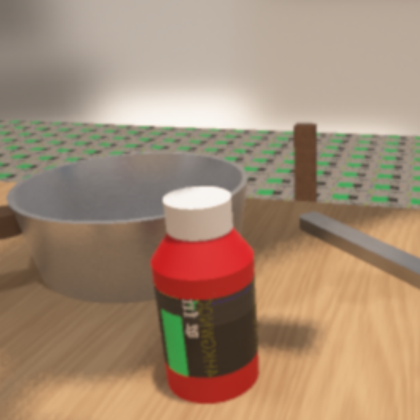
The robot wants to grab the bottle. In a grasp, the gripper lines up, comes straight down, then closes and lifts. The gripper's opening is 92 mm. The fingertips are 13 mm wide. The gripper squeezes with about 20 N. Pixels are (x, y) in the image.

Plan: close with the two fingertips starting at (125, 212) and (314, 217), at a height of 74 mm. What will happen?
The fingers miss it, and close on air.
